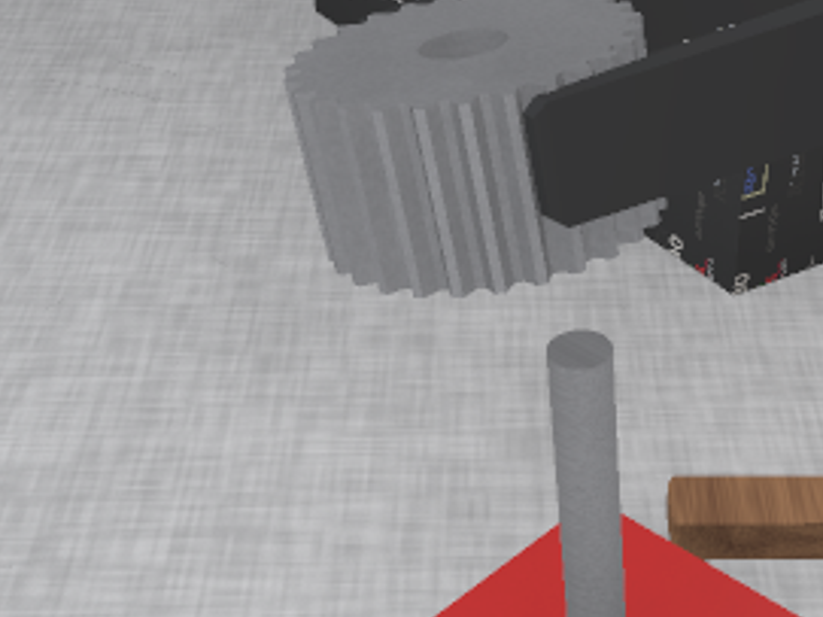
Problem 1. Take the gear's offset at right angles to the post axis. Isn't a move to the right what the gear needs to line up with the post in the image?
Yes
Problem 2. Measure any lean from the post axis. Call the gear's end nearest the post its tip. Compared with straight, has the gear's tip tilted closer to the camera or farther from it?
Closer to the camera.
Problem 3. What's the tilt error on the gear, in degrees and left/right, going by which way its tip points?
5° right
